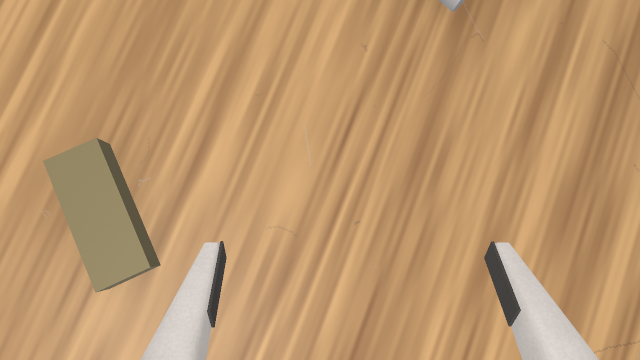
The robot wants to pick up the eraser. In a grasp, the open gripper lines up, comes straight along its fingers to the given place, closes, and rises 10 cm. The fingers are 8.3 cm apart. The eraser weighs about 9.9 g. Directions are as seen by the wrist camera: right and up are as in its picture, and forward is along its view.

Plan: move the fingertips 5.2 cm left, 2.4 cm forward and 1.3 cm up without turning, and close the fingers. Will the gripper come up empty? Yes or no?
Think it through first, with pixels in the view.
Open fingertips: (97, 203) and (322, 204)
Their height above the table: 1.0 cm
Way in: a finger hits the eraser at (92, 226).
Answer: Yes

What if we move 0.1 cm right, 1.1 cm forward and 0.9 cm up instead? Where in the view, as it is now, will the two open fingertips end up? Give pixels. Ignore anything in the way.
(235, 216) and (478, 216)
